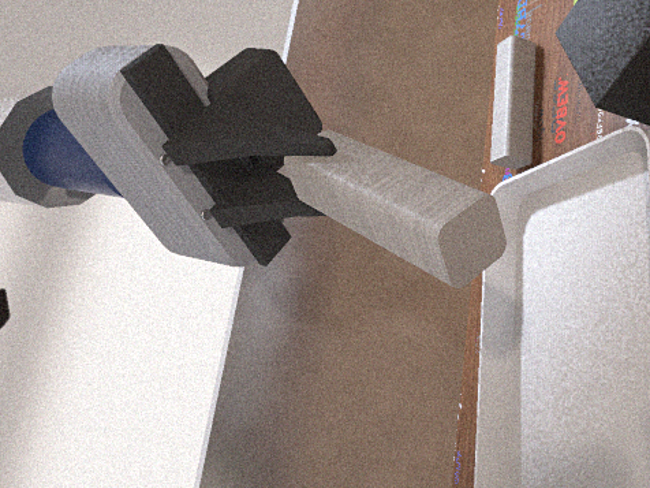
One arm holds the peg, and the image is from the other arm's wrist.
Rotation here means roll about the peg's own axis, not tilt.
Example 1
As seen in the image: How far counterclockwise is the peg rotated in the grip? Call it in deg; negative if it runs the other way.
-9
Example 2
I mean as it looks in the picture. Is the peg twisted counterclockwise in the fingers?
no
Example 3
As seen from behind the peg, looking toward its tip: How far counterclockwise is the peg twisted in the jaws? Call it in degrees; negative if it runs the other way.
9
